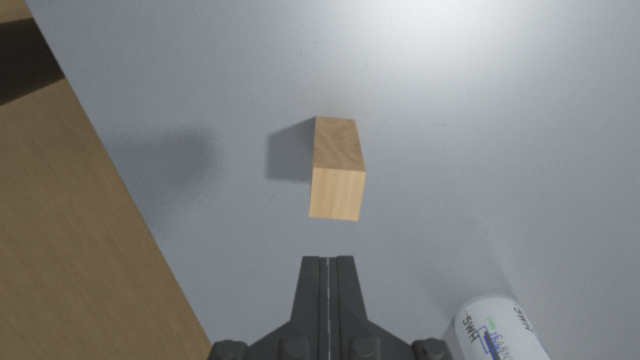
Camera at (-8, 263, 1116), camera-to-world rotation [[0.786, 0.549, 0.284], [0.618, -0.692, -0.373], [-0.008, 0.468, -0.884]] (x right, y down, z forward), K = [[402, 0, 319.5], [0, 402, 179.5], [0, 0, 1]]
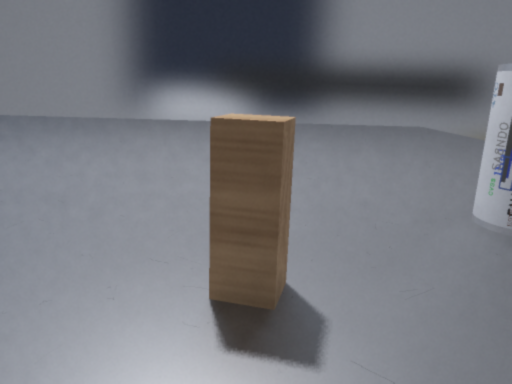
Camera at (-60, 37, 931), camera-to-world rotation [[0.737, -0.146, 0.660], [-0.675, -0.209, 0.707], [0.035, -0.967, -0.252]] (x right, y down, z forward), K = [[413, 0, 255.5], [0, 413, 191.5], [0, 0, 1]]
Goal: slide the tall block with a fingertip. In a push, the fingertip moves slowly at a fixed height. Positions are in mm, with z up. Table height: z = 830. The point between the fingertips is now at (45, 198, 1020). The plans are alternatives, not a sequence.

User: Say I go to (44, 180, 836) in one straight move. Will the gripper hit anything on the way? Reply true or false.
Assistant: true

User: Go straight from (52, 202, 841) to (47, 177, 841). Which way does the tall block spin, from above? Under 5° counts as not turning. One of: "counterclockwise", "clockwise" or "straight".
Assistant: counterclockwise

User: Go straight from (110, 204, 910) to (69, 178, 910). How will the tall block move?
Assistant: It starts to tip over.

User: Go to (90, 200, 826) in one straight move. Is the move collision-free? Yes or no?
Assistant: No

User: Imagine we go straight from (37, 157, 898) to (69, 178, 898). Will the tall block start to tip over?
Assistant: Yes.
